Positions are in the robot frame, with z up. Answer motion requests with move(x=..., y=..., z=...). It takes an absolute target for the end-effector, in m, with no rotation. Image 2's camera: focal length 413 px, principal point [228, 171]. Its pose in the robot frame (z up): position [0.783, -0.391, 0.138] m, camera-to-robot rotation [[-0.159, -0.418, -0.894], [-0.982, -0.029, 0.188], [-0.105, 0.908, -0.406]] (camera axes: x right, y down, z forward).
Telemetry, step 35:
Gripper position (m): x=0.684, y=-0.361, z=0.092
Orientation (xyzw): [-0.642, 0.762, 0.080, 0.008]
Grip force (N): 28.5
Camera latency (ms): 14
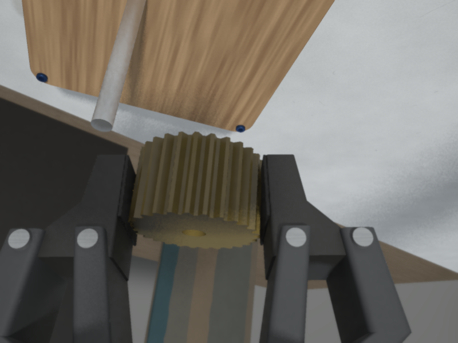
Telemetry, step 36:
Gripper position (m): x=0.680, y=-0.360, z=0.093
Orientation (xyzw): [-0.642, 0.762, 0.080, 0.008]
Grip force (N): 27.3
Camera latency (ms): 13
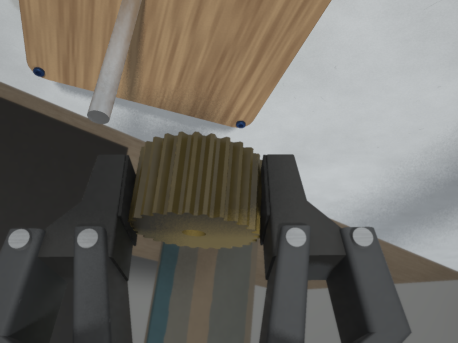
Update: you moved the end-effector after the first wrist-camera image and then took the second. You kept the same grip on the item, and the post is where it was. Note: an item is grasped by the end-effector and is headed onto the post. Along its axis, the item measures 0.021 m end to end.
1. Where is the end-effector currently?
x=0.680, y=-0.360, z=0.093
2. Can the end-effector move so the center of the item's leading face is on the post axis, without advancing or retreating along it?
move(x=0.692, y=-0.332, z=0.093)
